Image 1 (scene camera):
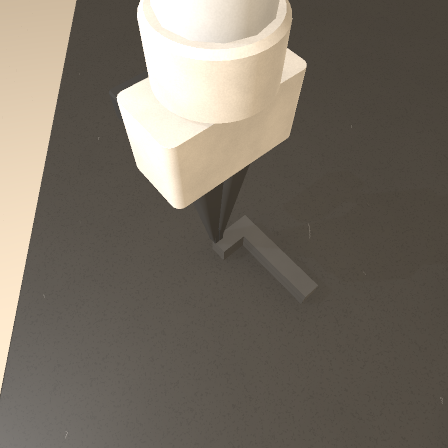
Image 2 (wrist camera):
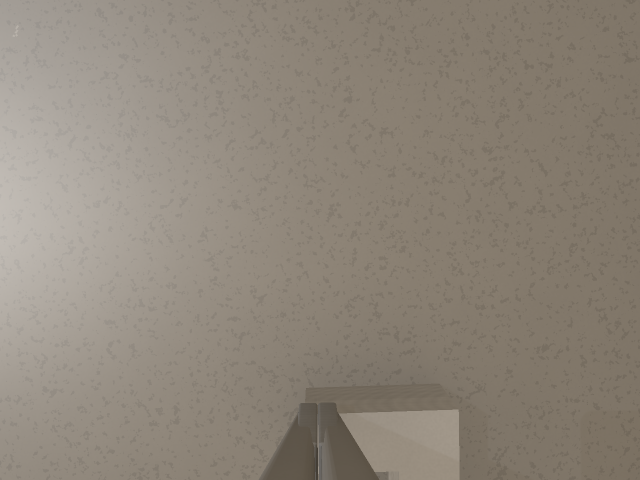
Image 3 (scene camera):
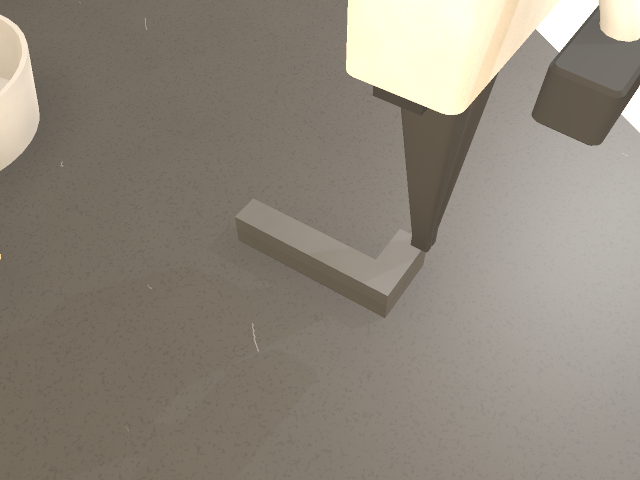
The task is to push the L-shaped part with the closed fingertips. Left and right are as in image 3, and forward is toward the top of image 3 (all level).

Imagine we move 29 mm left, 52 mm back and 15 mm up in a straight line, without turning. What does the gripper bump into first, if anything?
Nothing
